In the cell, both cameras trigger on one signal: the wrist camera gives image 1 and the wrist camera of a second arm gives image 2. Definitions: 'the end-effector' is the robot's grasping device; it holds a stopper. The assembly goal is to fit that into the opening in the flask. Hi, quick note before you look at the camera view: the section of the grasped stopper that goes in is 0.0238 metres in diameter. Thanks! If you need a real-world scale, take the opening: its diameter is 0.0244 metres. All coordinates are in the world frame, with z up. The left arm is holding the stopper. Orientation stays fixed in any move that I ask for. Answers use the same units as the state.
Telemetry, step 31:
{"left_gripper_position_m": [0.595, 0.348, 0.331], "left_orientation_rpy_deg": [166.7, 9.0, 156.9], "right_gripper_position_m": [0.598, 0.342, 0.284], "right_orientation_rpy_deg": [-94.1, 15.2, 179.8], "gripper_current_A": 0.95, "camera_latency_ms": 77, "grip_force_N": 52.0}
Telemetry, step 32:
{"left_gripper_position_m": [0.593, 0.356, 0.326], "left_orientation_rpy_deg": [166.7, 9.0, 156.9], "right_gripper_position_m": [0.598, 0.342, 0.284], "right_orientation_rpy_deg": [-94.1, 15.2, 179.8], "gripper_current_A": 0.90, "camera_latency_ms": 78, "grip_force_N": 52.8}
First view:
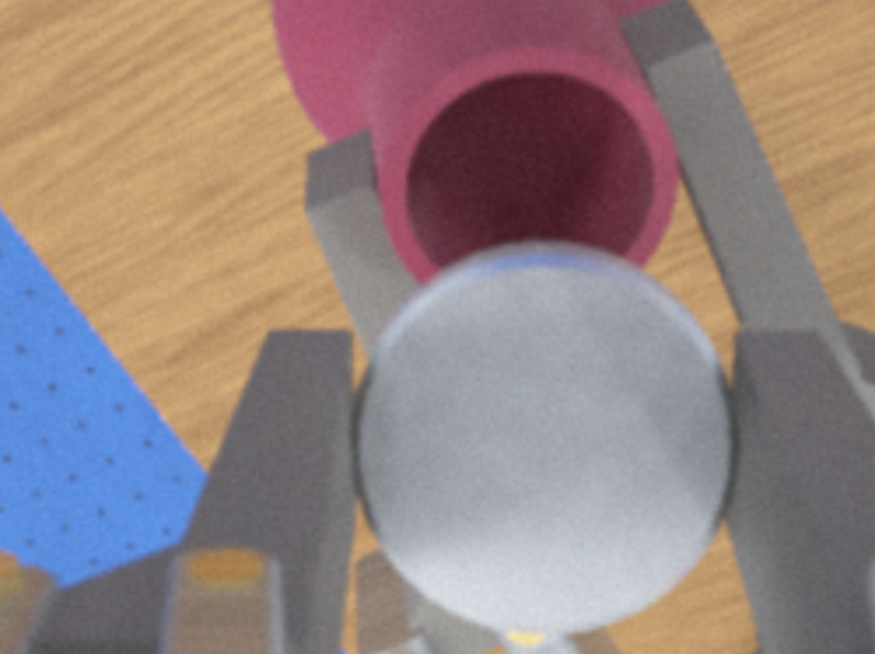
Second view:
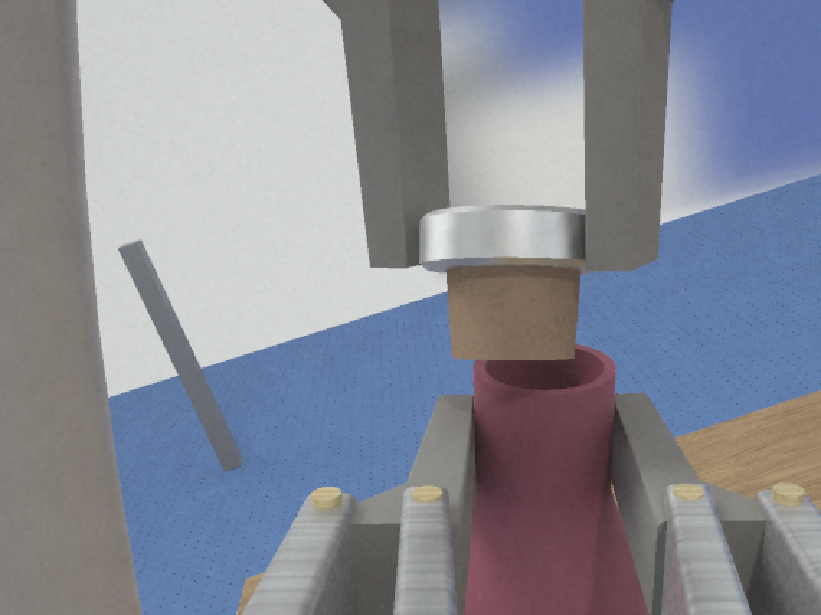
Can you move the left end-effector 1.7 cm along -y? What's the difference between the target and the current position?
[0.000, -0.017, 0.000]
